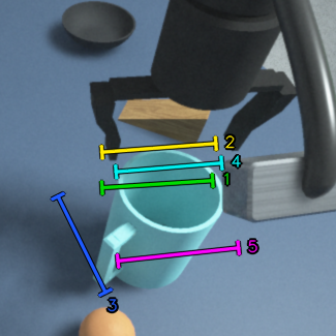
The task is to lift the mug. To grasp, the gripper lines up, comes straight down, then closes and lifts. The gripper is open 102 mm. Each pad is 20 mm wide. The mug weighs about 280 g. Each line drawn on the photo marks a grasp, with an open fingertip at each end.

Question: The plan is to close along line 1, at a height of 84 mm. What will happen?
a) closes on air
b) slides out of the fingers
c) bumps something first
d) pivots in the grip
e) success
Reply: e
